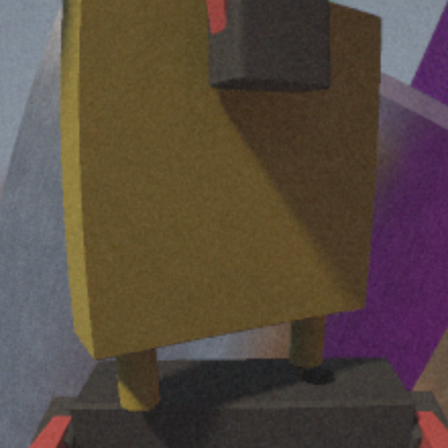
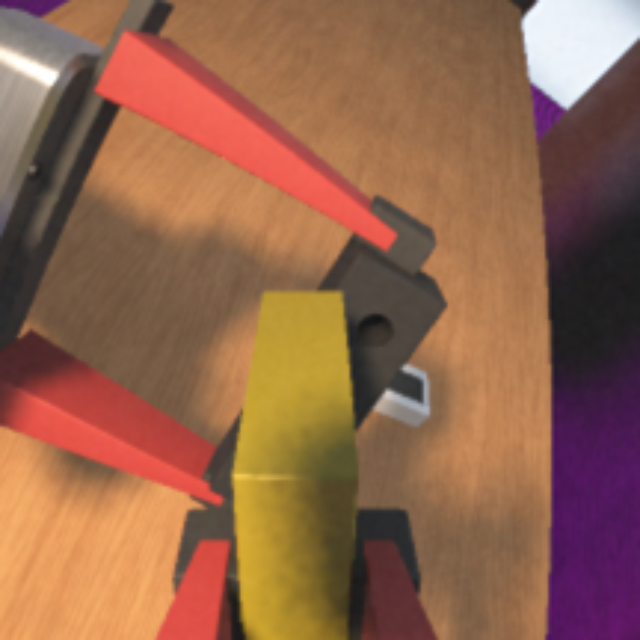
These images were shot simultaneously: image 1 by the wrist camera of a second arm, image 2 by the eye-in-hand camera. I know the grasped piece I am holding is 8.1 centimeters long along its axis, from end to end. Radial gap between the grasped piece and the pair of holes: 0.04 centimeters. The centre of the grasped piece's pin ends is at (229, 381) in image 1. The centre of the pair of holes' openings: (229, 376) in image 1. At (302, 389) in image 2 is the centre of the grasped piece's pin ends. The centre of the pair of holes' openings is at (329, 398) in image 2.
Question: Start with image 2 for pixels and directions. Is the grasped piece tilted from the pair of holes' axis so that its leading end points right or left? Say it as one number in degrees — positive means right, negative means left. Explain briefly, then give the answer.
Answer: Leading end at (302, 389)
50 mm back along its center line: (298, 517)
If it were straight, that would be at (301, 512)
The difference has a component of 2.6 px left
At about 5.38 px/mm, that's 2.6 / 5.38 = 0.5 mm
Its tail end leans asin(0.5 / 50) = 1° that way, so its leading end points right
Final answer: 1
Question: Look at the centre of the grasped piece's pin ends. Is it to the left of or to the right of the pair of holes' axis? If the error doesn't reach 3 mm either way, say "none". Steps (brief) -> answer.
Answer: Leading end at (302, 389), pair of holes at (329, 398)
Gap along the axis ≈ 2.6 mm
Pushed straight in, it lands at (302, 384)
Its miss has a component of 26.5 px left
Scale that way ≈ 4.04 px/mm
Offset = 26.5 / 4.04 = 6.6 mm
Final answer: Left
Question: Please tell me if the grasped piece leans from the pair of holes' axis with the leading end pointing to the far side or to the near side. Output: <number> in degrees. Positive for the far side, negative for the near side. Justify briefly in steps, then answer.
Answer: If it were straight, the grasped piece would be seen about 27° from end-on
It's seen about 28° from end-on
Its tail end leans 28 - 27 = 1° to the far side, so its leading end points to the near side
Final answer: -1
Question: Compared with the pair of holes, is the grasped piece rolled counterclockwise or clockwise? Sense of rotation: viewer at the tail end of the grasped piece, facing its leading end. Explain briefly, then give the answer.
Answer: Across its leading end, its midline runs from (286, 388) to (318, 389)
Matched to the pair of holes, that would run from (288, 381) to (316, 396)
So it's rolled about 30° counterclockwise
Final answer: Counterclockwise
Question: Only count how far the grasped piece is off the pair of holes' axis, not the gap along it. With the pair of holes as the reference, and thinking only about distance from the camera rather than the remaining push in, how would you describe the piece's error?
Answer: Closer to the camera than the target
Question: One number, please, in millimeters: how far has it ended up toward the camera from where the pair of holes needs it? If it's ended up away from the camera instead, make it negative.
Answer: +4.0 mm
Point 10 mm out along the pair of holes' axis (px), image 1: (229, 337)
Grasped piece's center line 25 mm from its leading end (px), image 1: (229, 269)
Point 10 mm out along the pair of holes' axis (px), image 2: (330, 417)
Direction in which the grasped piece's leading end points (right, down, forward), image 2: [0.02, -0.59, 0.81]
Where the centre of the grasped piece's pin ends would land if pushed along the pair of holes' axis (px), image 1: (229, 392)
